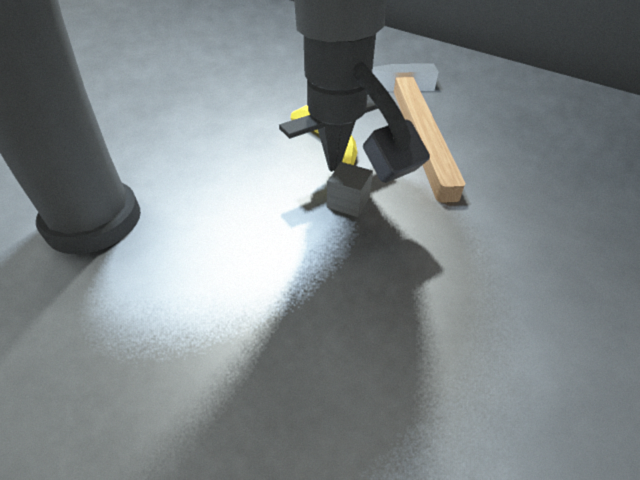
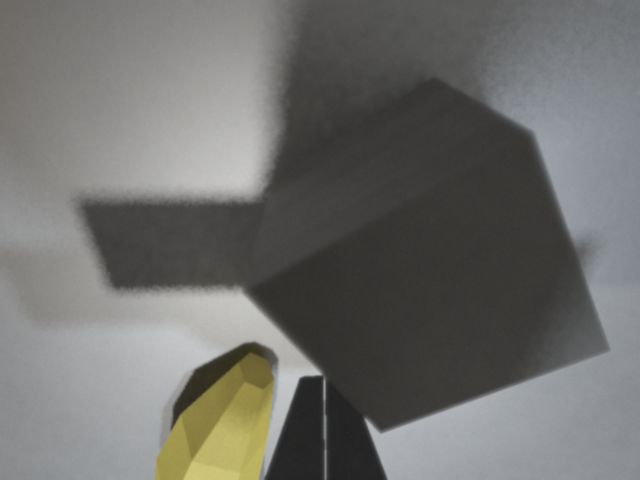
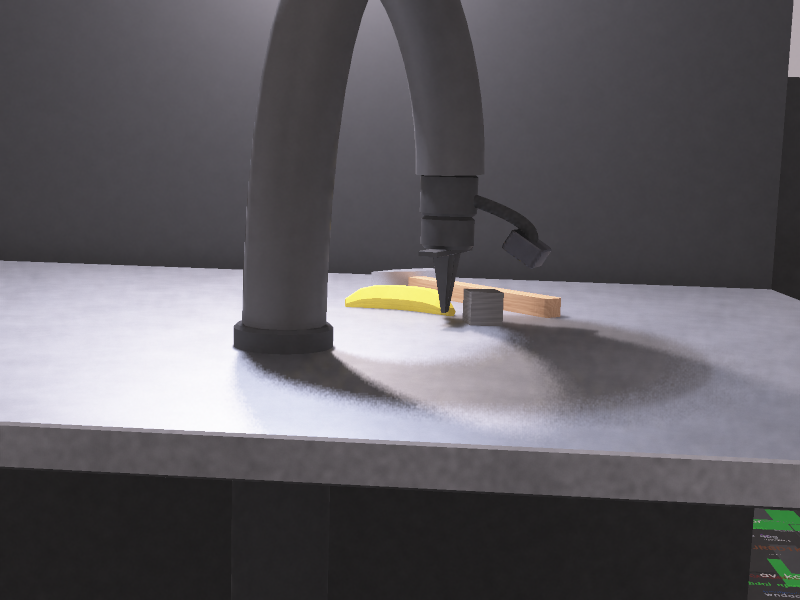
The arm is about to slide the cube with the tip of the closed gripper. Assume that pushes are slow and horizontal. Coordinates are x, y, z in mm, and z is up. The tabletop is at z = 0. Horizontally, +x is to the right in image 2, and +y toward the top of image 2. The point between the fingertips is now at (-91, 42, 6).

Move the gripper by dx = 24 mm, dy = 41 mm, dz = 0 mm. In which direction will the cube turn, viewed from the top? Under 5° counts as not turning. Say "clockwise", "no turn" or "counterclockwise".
counterclockwise
